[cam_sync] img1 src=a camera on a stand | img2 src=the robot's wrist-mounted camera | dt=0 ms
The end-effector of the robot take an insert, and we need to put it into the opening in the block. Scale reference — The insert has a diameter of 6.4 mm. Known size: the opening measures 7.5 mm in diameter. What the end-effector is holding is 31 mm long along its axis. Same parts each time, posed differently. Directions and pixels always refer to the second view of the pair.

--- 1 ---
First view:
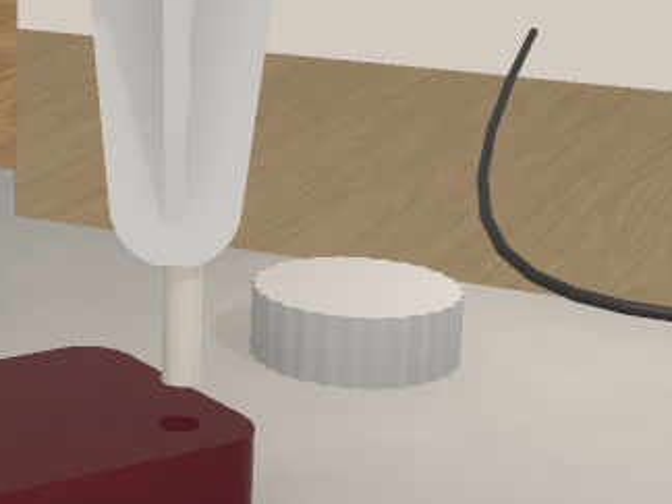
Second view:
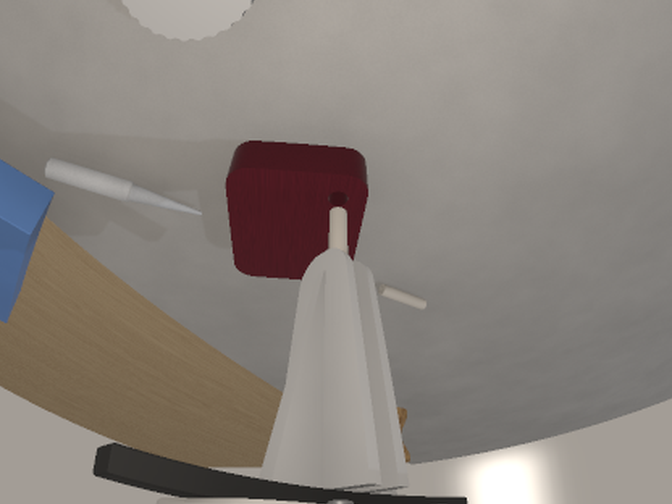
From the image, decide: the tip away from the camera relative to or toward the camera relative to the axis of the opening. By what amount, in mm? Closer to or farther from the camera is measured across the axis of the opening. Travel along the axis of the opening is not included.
0.0 mm
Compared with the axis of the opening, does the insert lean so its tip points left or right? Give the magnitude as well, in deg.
0.0°
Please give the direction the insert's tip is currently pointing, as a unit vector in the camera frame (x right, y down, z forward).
[0.00, -0.76, 0.65]

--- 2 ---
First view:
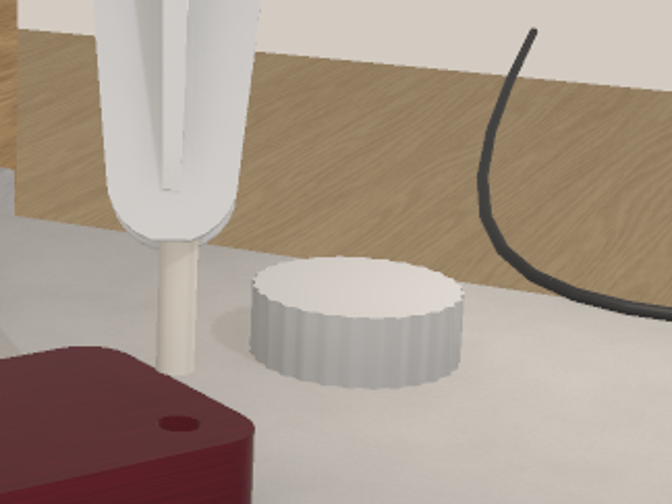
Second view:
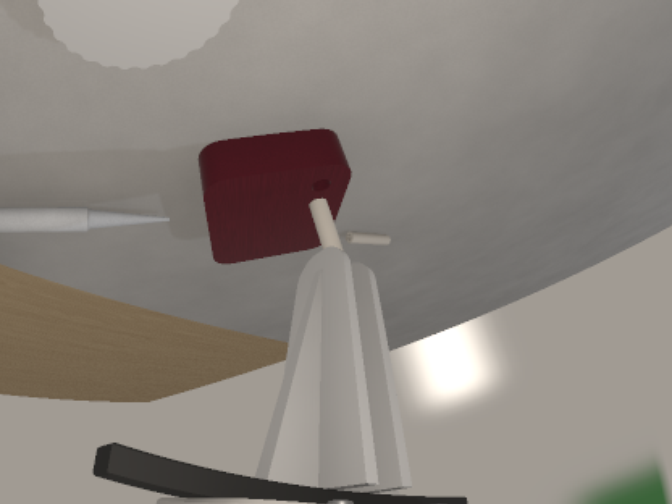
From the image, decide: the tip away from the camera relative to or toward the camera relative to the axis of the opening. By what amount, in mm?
toward, 2.5 mm
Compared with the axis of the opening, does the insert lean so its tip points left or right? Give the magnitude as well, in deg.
left, 0.3°
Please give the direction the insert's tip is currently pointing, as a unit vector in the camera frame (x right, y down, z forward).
[-0.29, -0.87, 0.40]
